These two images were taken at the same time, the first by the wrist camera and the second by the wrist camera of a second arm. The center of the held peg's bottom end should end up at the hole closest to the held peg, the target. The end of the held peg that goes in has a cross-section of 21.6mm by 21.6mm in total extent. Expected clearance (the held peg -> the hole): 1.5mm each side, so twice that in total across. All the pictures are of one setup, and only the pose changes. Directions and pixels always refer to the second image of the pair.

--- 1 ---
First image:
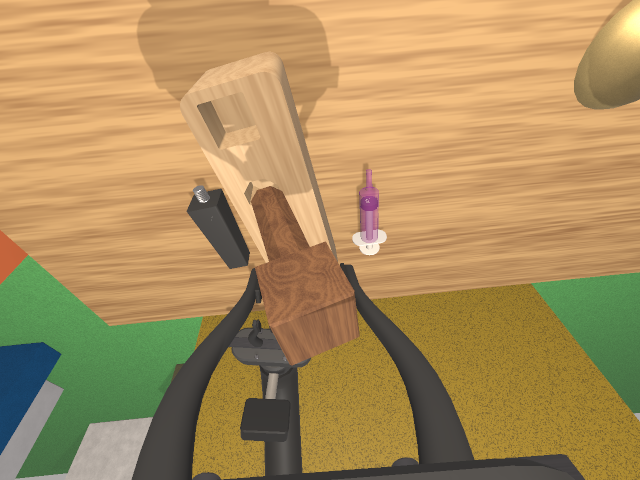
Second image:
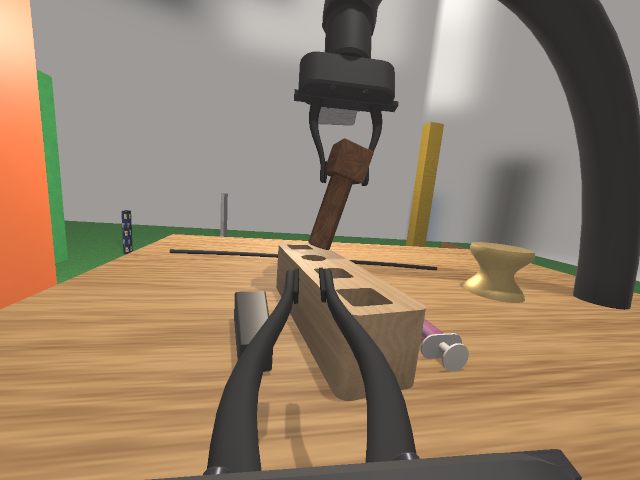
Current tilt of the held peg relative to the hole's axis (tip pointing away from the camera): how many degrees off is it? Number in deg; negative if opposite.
-6
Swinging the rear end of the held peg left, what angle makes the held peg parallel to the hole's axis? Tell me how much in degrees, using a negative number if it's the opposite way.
14
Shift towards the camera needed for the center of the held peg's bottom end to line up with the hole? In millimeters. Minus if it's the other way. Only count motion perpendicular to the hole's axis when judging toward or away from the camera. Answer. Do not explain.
3.2
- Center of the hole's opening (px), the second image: [313, 257]
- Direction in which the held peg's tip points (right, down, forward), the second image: [-0.33, 0.94, 0.07]

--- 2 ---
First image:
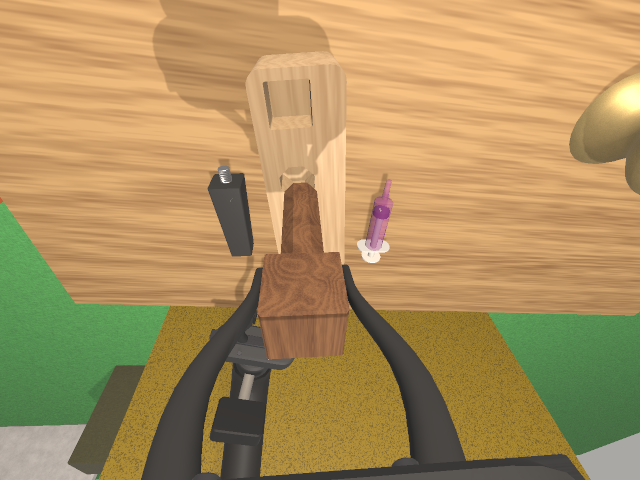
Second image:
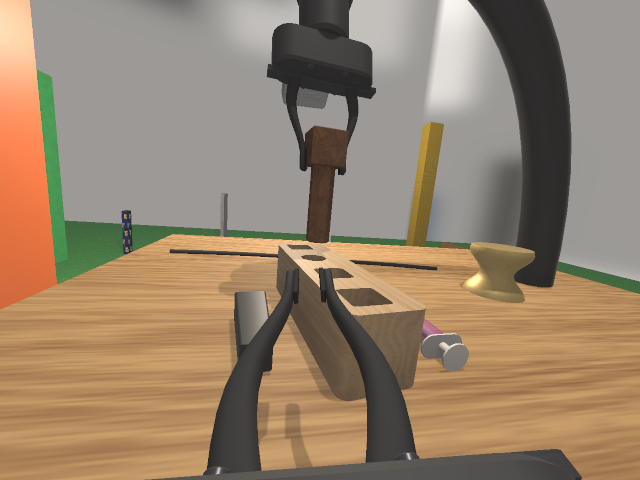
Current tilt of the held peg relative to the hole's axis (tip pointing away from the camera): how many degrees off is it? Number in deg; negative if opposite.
0
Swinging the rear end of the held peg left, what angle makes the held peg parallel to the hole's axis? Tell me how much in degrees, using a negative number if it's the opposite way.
0
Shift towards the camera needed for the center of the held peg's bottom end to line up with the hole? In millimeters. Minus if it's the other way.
-0.1
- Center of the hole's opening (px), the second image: [313, 257]
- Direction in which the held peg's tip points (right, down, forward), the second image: [-0.08, 0.98, 0.18]
